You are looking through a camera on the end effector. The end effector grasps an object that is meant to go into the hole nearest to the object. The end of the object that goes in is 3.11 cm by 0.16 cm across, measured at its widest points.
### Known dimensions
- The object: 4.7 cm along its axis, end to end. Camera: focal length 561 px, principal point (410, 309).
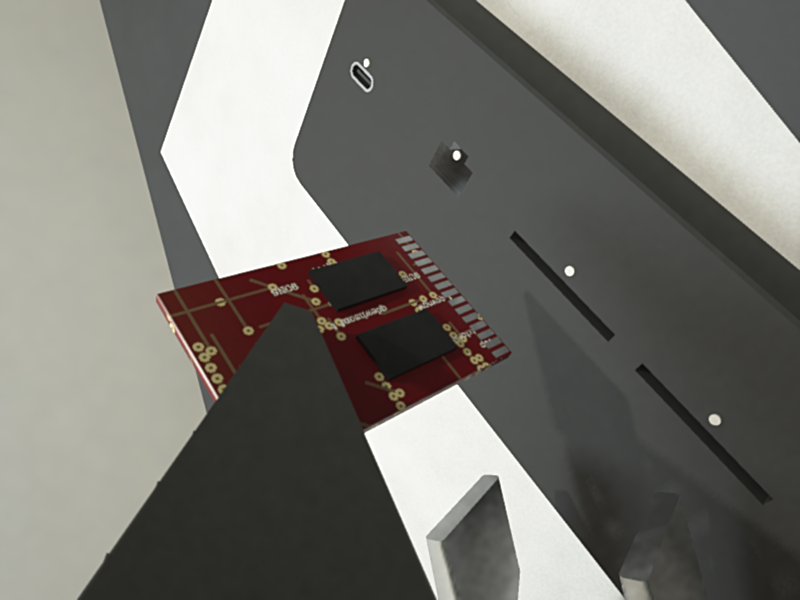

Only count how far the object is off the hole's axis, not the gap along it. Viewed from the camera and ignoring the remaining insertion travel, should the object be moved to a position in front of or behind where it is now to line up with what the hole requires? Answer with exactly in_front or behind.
in_front

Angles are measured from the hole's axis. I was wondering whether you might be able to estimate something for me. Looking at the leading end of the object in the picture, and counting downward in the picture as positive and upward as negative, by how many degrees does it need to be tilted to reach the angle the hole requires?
+4°

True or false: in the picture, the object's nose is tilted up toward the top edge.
True

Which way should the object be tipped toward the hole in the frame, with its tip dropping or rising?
dropping

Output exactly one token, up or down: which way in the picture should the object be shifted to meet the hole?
down

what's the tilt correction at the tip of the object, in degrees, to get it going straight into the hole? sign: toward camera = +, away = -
-5°

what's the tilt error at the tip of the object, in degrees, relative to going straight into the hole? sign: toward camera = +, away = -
+5°

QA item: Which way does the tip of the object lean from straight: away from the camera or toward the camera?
The tip leans 5° toward the camera.
